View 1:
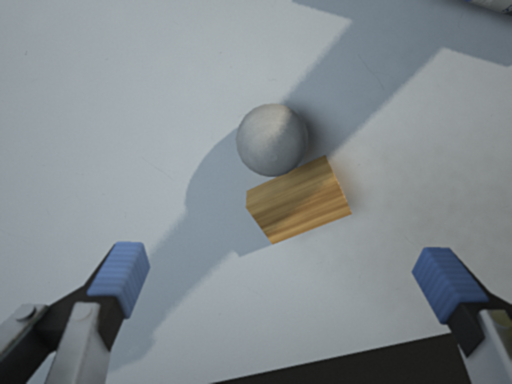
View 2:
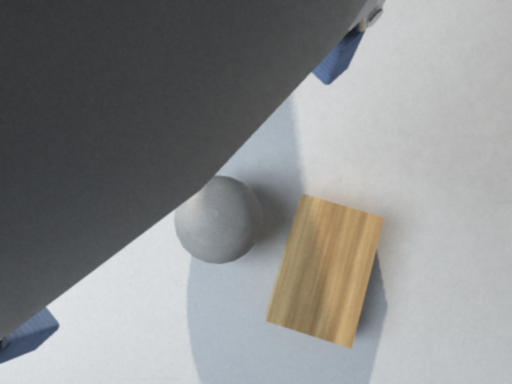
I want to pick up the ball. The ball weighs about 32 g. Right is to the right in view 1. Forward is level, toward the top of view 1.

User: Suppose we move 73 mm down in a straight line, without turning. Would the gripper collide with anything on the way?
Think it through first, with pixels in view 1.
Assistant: Path of the gripper's tip: [282, 257] to [273, 161]
Height above the table: 123 mm to 50 mm
Nothing is in the way.
Answer: No
